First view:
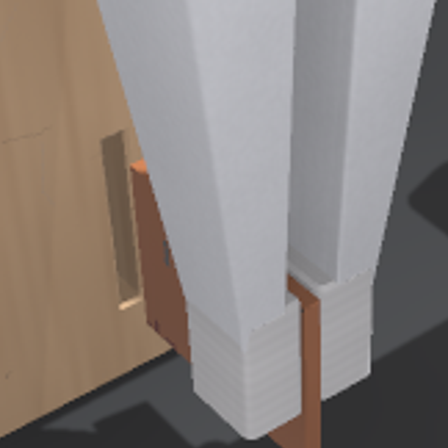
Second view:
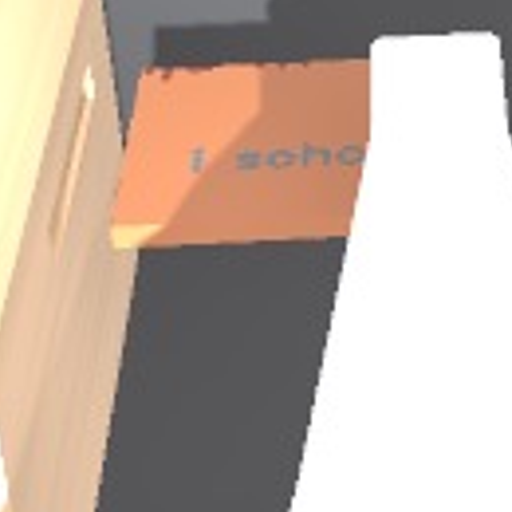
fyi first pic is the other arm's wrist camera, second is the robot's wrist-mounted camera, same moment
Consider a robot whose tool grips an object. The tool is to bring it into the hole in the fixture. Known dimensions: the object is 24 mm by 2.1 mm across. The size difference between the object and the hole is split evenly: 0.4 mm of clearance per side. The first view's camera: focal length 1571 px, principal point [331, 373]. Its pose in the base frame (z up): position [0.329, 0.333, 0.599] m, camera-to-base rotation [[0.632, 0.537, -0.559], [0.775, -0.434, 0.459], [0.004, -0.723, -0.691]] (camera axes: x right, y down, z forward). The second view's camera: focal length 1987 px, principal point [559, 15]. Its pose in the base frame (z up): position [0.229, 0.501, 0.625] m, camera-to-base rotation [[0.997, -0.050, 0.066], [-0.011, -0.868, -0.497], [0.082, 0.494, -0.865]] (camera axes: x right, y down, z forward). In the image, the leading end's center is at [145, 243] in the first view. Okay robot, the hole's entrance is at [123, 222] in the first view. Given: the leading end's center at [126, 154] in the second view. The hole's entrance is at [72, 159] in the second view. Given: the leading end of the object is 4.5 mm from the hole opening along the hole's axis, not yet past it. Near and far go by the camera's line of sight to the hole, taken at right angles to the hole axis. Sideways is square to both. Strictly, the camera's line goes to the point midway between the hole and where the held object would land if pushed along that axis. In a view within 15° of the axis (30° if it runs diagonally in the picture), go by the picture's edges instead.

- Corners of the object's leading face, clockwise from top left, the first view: [128, 164], [144, 157], [160, 316], [146, 323]
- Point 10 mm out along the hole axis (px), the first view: [171, 264]
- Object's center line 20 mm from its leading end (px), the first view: [246, 331]
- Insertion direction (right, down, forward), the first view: [-0.63, -0.54, 0.56]
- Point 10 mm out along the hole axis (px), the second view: [192, 152]
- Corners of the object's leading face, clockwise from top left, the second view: [140, 69], [143, 89], [111, 248], [108, 227]
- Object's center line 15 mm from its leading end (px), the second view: [305, 145]
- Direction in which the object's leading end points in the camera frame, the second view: [-1.00, 0.05, -0.06]
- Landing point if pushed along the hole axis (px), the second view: [73, 157]
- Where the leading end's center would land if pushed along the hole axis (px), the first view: [124, 225]
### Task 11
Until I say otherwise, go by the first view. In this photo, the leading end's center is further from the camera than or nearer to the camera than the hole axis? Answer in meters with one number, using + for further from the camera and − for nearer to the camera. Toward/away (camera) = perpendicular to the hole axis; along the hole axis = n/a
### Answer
0.000
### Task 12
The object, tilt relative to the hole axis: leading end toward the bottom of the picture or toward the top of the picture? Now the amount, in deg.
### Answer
0°
